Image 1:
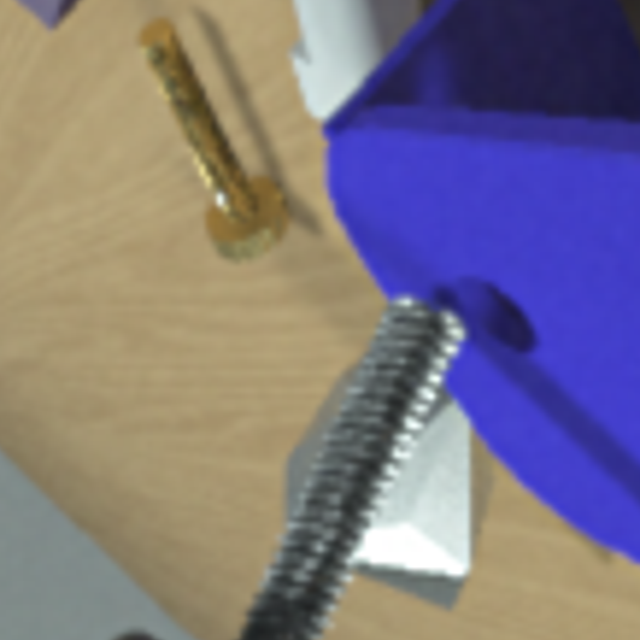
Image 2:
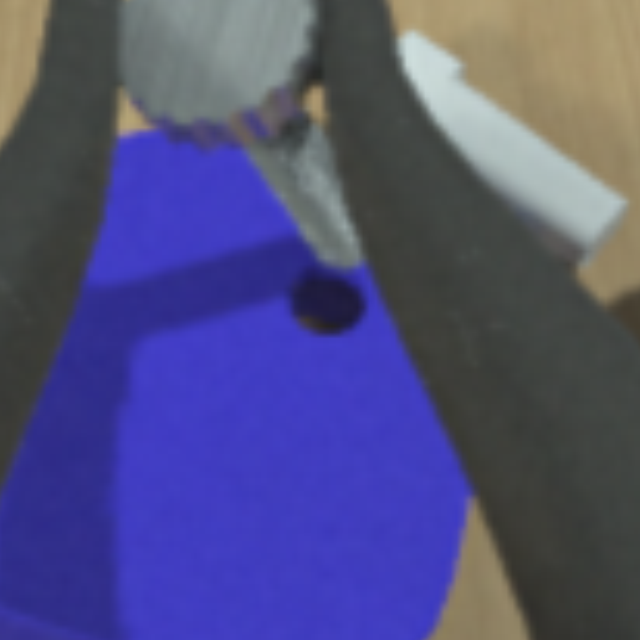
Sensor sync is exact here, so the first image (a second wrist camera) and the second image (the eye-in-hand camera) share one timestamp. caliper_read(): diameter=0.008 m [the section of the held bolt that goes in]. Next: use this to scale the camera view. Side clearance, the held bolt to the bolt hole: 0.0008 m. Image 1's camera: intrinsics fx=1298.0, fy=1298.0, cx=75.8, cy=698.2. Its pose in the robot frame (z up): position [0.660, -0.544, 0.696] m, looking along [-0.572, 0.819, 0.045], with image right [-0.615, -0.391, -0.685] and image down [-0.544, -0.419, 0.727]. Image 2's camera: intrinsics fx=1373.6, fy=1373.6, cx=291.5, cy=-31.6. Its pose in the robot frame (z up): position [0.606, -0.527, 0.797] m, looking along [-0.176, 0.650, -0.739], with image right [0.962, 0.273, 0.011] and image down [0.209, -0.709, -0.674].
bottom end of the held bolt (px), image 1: (426,316)
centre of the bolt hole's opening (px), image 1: (496,314)
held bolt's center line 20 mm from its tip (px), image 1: (338,509)
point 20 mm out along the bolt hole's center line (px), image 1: (341,478)
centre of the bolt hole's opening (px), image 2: (327,299)
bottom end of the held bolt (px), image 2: (347,239)
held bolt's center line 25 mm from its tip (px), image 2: (291,153)
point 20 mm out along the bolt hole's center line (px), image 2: (333,206)
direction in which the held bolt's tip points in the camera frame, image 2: [0.27, 0.52, 0.81]
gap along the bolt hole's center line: 2 mm
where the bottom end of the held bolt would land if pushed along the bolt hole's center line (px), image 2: (346,249)
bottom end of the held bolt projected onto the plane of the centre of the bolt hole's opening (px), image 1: (445,297)

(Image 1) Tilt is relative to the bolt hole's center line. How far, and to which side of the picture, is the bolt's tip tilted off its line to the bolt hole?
18.4° to the left

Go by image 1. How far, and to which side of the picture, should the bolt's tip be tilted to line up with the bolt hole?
18.4° to the right

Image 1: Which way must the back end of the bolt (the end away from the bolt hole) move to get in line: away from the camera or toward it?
Away from the camera

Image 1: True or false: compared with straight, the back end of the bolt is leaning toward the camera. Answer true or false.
true

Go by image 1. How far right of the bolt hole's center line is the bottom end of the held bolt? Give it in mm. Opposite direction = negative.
-5

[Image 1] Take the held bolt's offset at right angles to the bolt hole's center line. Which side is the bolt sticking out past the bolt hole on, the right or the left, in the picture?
left

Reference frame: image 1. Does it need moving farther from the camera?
No.

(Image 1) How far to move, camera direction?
5 mm toward the camera.

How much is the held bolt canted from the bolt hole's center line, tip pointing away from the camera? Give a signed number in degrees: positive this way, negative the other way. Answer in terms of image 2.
+11.0

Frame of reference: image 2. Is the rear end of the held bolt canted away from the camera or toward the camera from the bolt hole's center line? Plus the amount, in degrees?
toward, 11.0 degrees
